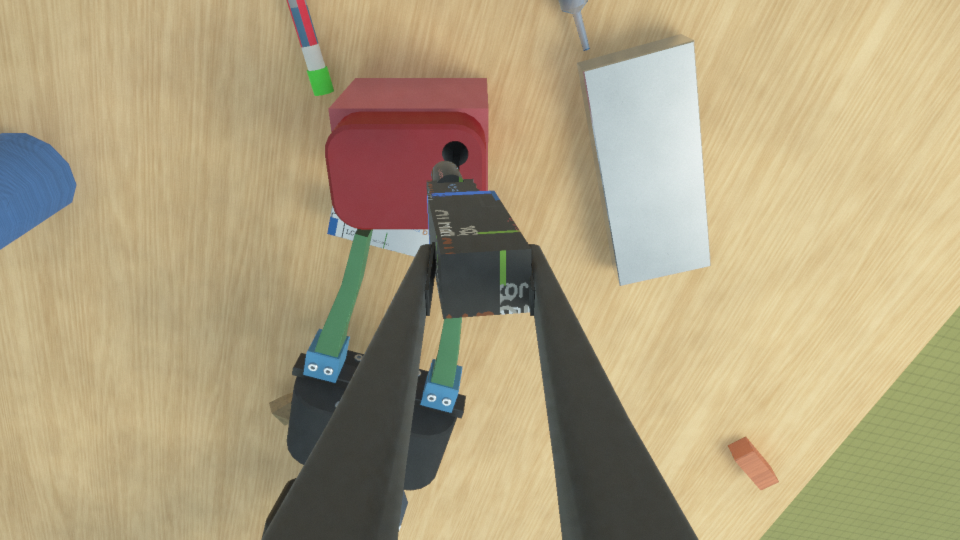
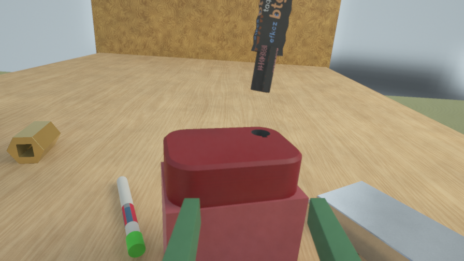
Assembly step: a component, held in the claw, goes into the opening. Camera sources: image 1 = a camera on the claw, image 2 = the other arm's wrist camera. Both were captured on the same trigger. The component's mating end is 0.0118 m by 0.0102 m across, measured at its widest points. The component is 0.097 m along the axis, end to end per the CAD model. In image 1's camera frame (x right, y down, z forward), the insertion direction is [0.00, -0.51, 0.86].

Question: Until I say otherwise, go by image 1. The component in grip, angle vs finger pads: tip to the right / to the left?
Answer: left

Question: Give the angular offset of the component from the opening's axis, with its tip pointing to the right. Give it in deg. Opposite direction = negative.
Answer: -7

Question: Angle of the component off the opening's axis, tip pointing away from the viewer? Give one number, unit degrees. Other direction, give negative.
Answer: 9
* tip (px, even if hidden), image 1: (445,174)
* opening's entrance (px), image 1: (455,153)
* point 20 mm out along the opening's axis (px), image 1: (453,171)
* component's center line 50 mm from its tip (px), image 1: (460,215)
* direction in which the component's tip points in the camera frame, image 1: [-0.14, -0.38, 0.91]
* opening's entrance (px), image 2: (260,132)
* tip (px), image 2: (260,91)
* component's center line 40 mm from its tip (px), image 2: (274,9)
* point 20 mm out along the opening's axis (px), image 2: (264,96)
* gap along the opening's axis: 22.8 mm
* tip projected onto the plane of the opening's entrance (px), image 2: (255,132)
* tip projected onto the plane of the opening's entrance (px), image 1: (448,153)

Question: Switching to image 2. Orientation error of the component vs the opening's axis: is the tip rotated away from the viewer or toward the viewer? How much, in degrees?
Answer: toward, 10°
